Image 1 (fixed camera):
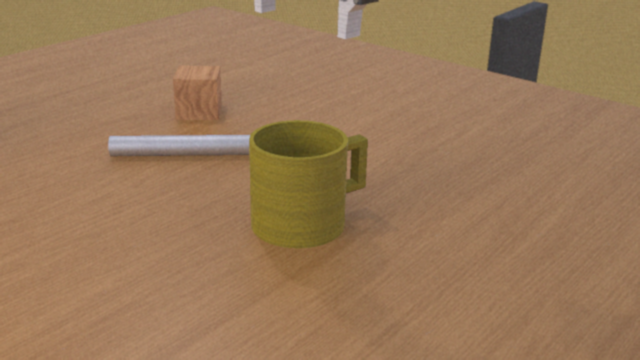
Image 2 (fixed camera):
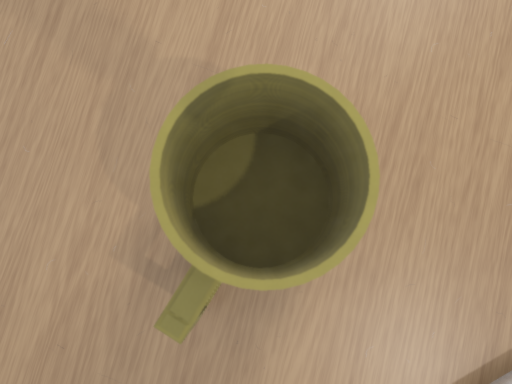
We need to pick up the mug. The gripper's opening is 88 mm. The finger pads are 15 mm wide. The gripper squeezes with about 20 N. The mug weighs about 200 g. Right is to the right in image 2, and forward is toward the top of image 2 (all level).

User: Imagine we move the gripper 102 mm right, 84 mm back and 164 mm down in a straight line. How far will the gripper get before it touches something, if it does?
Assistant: About 123 mm
